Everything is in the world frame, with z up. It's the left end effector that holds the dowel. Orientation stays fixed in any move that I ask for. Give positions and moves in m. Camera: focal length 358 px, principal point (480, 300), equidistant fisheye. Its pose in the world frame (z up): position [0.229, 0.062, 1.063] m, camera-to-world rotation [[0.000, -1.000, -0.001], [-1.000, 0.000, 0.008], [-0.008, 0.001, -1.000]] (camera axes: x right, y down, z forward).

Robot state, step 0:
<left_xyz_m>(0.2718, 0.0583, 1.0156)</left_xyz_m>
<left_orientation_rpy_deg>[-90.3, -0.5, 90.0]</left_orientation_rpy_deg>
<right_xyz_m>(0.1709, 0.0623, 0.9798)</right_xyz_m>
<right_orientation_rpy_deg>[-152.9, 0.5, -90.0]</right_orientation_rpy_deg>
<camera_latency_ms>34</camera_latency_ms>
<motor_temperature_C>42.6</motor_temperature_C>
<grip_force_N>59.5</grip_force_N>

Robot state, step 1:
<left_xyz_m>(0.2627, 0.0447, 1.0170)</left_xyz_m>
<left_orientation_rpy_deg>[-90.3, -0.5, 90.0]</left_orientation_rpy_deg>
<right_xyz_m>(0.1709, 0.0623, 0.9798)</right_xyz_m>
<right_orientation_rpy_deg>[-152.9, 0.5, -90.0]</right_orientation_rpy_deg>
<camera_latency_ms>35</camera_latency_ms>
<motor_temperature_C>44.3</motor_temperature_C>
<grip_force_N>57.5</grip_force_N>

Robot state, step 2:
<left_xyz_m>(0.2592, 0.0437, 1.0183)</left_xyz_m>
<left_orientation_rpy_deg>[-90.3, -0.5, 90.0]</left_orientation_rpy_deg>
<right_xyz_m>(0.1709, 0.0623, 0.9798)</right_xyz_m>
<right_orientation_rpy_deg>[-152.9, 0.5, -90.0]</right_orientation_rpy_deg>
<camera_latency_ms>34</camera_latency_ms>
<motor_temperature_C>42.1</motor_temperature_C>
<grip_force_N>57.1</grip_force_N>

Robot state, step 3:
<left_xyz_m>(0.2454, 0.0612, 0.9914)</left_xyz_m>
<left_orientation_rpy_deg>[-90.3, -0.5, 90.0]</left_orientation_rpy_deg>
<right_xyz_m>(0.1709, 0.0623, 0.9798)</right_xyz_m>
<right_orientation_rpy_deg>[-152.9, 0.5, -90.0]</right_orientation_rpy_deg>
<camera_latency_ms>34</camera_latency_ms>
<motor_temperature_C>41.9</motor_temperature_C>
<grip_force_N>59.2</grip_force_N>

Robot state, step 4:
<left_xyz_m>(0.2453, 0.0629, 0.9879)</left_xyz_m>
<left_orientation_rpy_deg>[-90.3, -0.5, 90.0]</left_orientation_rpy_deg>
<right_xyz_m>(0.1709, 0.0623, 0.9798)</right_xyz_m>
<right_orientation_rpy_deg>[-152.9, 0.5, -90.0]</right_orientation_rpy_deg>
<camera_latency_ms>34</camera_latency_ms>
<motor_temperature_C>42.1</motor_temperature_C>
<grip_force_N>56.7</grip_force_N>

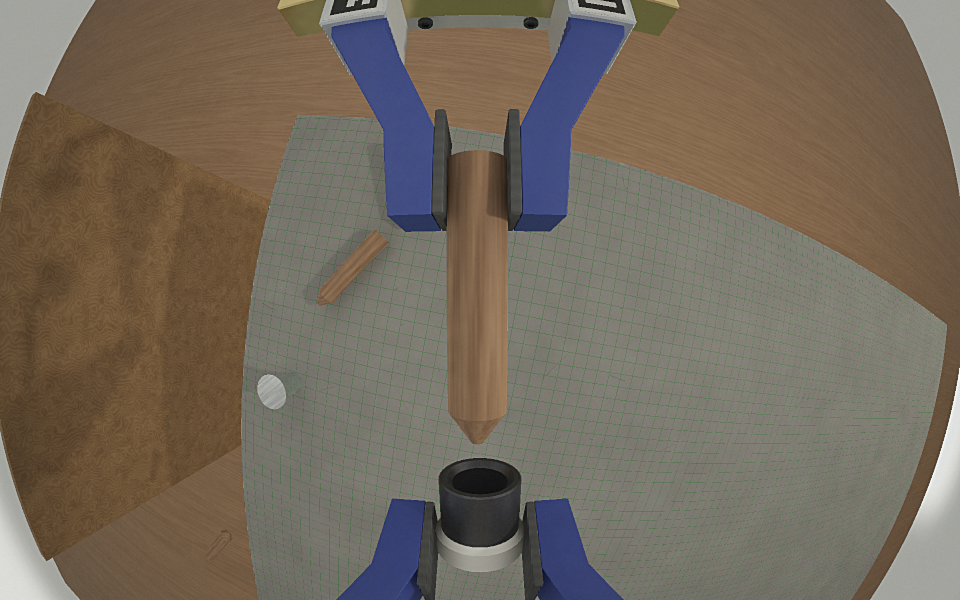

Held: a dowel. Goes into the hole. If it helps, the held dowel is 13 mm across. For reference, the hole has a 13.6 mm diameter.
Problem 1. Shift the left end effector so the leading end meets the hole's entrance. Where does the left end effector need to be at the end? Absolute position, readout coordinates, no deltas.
(0.2352, 0.0623, 0.9860)

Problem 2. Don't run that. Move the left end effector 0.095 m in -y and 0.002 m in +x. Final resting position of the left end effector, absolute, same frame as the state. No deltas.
(0.2473, -0.0321, 0.9879)

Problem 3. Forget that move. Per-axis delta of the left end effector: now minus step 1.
(-0.0174, 0.0182, -0.0291)
